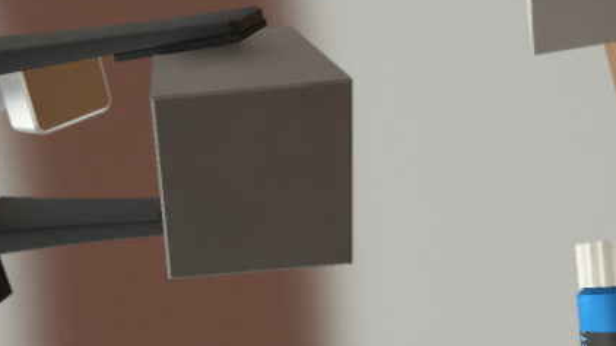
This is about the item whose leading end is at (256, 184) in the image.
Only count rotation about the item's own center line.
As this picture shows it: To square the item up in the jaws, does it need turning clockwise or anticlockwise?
Anticlockwise
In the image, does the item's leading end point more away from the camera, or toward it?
Toward
